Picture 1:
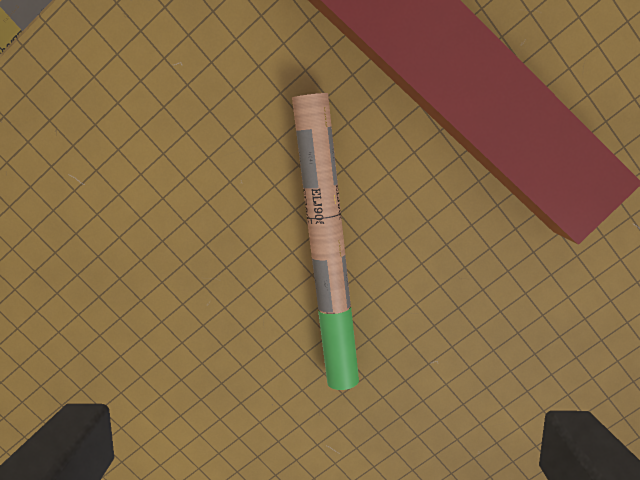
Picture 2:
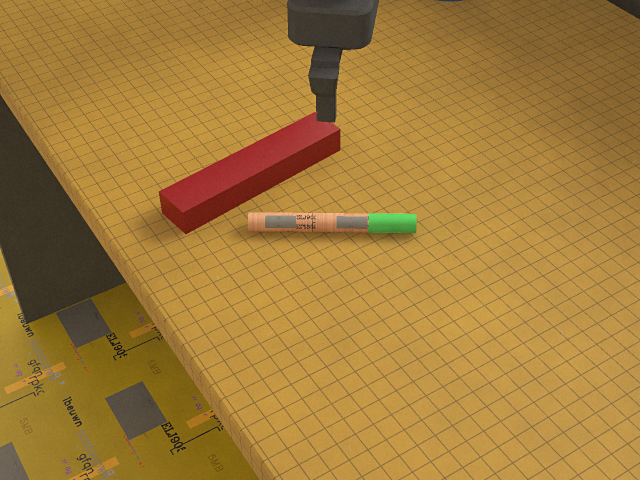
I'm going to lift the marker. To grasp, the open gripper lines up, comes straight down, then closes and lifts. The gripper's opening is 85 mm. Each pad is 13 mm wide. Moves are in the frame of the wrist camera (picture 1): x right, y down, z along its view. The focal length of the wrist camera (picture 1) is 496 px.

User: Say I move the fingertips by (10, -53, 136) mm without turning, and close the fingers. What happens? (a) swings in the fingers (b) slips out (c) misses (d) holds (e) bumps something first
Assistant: d
